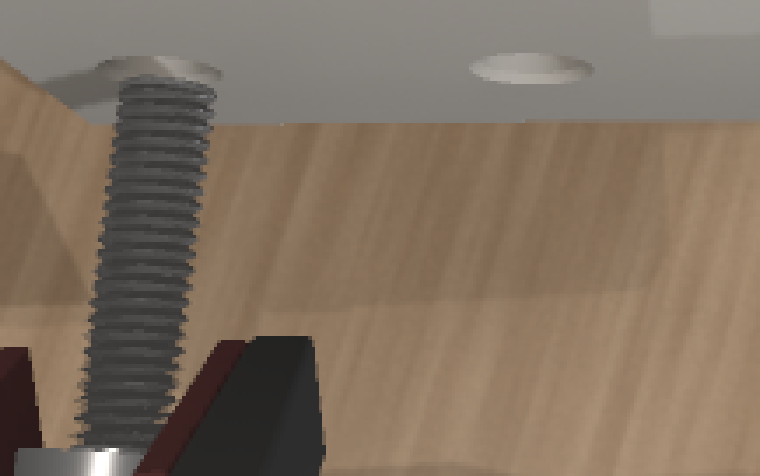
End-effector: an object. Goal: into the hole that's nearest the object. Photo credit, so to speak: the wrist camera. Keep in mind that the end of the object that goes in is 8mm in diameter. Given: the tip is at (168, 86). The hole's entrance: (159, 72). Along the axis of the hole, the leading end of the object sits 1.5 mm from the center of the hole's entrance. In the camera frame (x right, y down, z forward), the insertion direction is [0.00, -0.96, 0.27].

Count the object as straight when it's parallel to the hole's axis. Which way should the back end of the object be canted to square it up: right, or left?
It should be canted right.
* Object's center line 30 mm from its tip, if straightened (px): (142, 464)

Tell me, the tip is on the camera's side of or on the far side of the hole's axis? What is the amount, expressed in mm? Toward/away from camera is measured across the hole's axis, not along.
Camera's side, 1.3 mm

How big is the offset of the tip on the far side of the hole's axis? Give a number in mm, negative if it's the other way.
-1.3
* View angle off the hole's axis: 76°
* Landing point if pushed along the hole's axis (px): (169, 68)
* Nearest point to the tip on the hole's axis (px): (157, 90)
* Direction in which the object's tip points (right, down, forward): [0.06, -0.96, 0.26]

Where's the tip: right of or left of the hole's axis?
Right

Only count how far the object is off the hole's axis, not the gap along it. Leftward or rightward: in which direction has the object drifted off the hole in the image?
Rightward
